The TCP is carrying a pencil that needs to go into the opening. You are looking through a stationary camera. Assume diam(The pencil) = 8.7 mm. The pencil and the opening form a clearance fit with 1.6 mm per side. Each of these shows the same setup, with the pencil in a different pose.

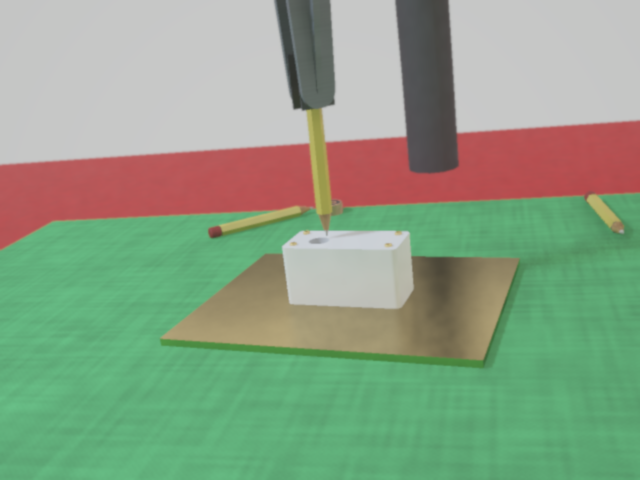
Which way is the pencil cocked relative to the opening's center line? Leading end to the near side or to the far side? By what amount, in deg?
0°
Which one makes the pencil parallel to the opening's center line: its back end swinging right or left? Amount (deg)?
1° left
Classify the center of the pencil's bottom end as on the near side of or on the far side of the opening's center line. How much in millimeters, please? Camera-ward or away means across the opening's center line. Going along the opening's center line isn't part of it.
2.9 mm to the far side
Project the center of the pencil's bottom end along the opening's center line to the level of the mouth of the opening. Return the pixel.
(327, 238)

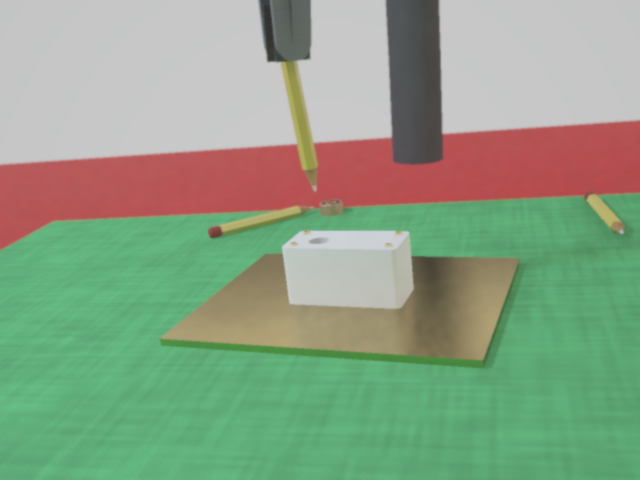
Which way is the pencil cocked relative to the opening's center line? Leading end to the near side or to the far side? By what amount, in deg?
3° to the far side
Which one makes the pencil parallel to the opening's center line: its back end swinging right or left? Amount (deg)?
5° right
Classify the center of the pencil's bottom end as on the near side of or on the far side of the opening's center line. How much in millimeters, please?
4.2 mm to the far side
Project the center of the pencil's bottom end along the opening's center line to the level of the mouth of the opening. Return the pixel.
(320, 238)

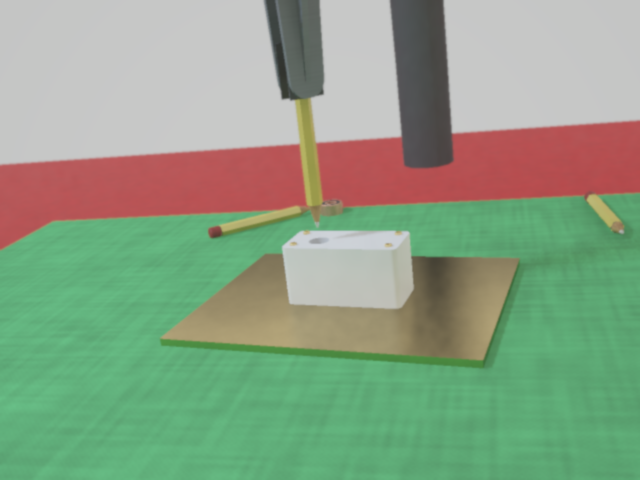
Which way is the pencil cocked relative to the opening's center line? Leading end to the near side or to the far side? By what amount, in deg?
0°
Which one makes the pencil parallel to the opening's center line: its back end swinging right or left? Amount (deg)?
0°
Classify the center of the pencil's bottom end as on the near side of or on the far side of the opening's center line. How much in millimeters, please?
0.0 mm
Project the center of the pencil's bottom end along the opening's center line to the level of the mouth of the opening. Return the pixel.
(319, 240)

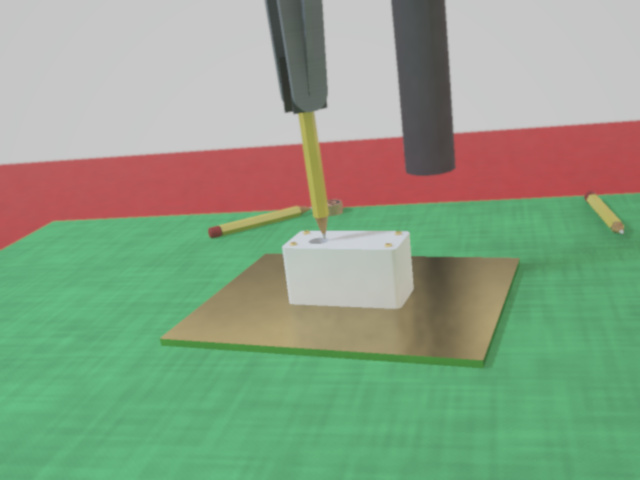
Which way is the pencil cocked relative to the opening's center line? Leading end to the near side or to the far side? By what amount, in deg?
1° to the far side
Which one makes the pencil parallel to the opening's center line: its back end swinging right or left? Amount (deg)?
2° right
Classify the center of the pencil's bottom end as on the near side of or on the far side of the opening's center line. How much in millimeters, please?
1.2 mm to the near side
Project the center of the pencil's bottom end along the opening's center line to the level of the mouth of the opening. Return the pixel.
(324, 240)

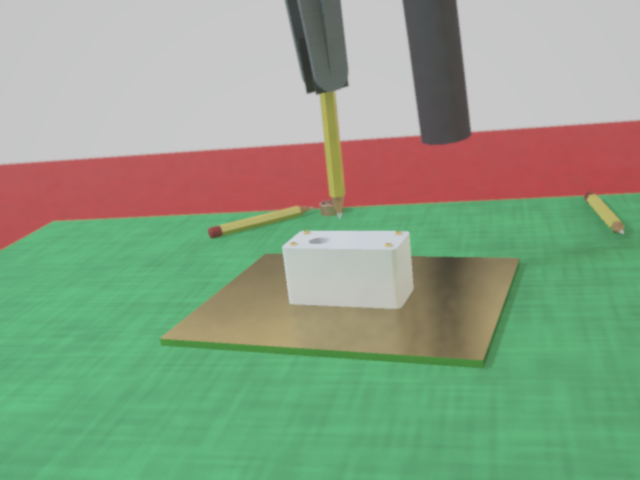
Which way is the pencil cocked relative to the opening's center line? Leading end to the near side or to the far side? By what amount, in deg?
2° to the far side
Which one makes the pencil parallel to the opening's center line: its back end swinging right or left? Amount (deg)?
0°
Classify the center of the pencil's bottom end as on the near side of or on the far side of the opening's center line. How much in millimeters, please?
7.2 mm to the far side
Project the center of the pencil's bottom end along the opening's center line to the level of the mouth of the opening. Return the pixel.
(341, 234)

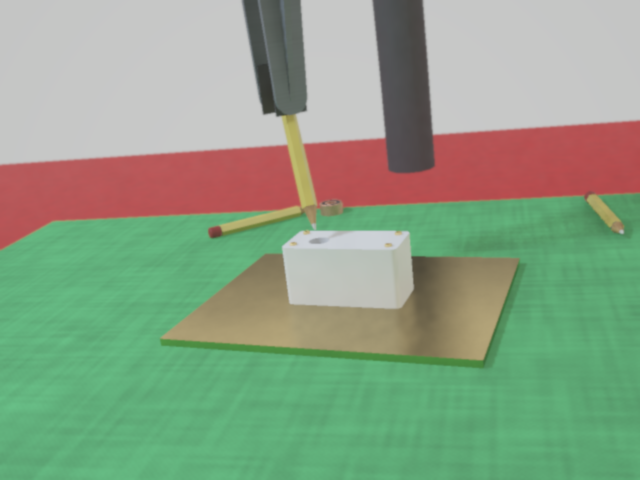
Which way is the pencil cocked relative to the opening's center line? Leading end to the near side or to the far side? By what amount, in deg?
32° to the near side
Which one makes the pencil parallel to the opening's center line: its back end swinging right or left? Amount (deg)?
6° right
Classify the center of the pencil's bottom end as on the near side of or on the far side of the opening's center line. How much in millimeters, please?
0.6 mm to the far side
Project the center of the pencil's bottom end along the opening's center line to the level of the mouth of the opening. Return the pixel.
(316, 240)

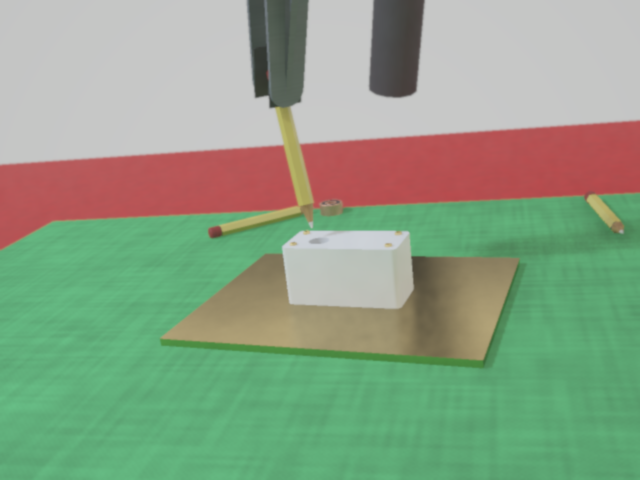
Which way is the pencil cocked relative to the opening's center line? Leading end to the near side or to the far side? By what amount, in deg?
15° to the near side
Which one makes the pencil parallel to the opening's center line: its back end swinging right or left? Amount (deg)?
7° right
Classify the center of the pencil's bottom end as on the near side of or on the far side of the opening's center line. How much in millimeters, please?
6.1 mm to the far side
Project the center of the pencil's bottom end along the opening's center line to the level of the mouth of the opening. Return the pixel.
(313, 238)

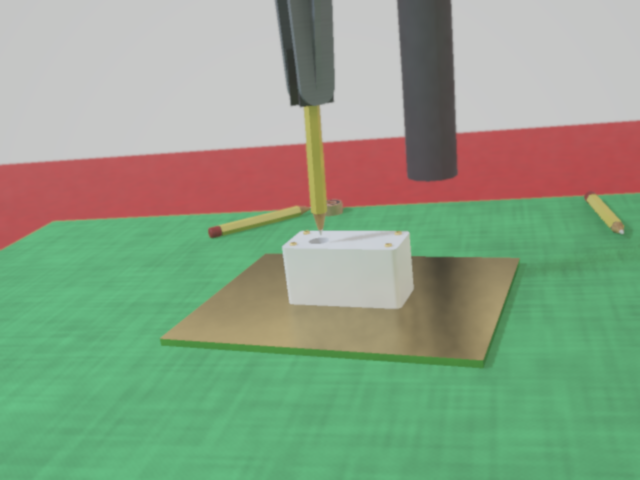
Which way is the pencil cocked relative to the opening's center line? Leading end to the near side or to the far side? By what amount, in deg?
2° to the far side
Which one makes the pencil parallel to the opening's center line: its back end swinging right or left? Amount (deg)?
2° left
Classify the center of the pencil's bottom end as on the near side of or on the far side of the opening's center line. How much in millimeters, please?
5.8 mm to the near side
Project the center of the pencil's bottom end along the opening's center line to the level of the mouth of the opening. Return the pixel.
(321, 243)
